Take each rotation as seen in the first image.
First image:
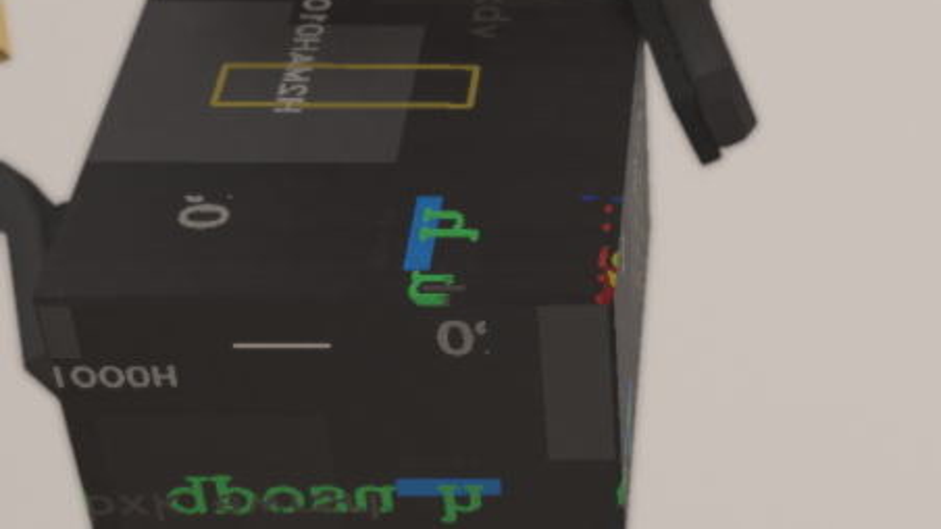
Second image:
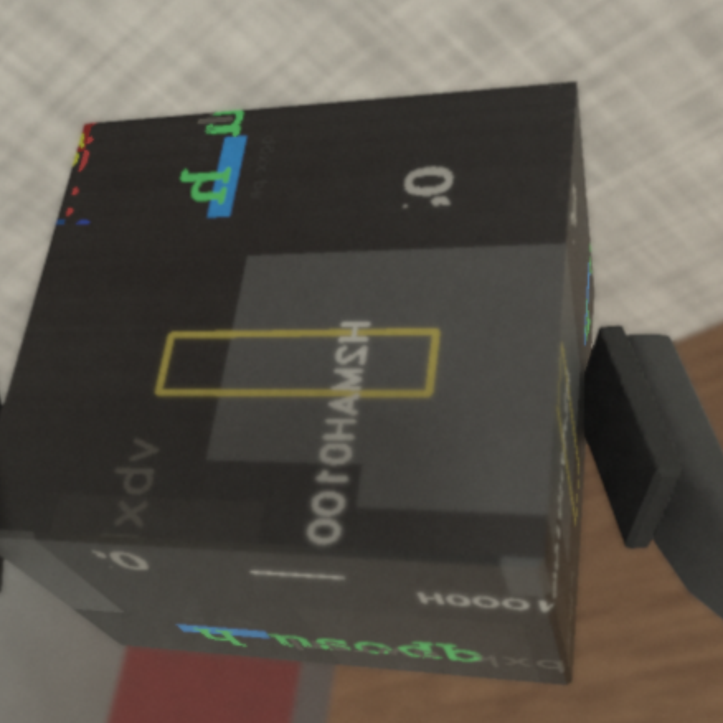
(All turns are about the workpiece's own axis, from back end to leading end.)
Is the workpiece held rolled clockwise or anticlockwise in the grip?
Clockwise
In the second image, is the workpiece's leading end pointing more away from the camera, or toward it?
Away
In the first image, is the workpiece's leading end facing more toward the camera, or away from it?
Toward
